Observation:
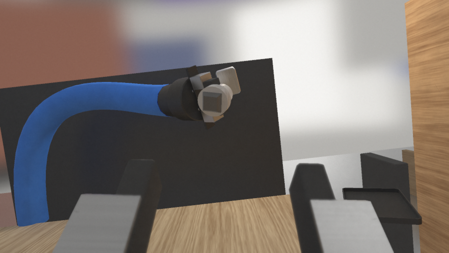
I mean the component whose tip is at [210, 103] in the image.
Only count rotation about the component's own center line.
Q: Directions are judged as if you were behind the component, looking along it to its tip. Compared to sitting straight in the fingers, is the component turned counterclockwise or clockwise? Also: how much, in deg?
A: counterclockwise, 19 degrees
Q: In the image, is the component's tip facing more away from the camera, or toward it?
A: toward
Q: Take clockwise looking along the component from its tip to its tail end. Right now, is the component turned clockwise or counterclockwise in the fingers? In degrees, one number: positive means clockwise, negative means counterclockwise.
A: +19
